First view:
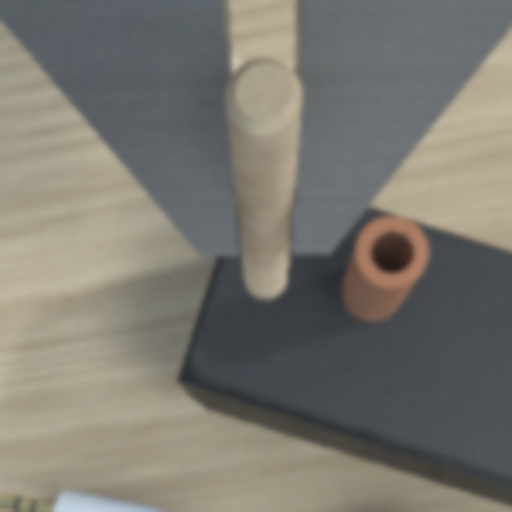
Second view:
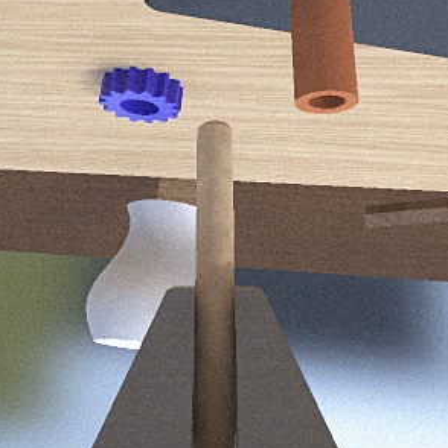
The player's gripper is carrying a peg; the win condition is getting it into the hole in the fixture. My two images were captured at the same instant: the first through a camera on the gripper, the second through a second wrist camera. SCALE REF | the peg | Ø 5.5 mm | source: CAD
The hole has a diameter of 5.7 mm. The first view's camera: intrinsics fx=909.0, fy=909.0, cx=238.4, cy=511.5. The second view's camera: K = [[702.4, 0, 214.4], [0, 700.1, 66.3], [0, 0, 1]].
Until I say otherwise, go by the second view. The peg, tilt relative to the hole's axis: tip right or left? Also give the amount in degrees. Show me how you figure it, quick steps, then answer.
Tip at (214, 125)
30 mm back along its center line: (214, 332)
If it were straight, that would be at (214, 332)
The difference has a component of 0.0 px left
At about 7.3 px/mm, that's 0.0 / 7.3 = 0.0 mm
Its back end leans asin(0.0 / 30) = 0° that way
=> 0°
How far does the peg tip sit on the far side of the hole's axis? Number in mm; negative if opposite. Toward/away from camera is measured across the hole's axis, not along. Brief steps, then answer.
The second view: tip at (214, 125), hole at (326, 102)
The first view: tip at (265, 279), hole at (392, 252)
Let g be the gap along the axis, d the offset away from the second view's camera, and s the offset to the right in the second view
s ≈ -17.1 mm
In the second view it looks 2.4 mm out along the axis: 0.93 g + 0.36 d + 0.03 s = 2.4
In the first view it looks -10.1 mm out along the axis: 0.29 g - 0.81 d + 0.51 s = -10.1
Solving: g = 2.2 mm, d = 2.5 mm
=> 2.5
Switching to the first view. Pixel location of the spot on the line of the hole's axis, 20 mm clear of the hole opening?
(416, 203)
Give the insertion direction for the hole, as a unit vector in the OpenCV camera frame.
[0.03, -0.02, 1.00]
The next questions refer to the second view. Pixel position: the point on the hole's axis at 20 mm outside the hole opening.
(336, 236)
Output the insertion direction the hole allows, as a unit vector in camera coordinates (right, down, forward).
[0.00, -0.91, 0.41]
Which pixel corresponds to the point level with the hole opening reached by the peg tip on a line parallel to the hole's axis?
(214, 111)
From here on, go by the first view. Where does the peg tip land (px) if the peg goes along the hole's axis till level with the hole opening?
(265, 283)
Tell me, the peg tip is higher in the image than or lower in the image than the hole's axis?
lower
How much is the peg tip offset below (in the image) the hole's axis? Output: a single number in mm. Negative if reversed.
4.0
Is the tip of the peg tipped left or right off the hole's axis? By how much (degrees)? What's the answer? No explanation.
0°
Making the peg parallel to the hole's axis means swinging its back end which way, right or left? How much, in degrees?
0°
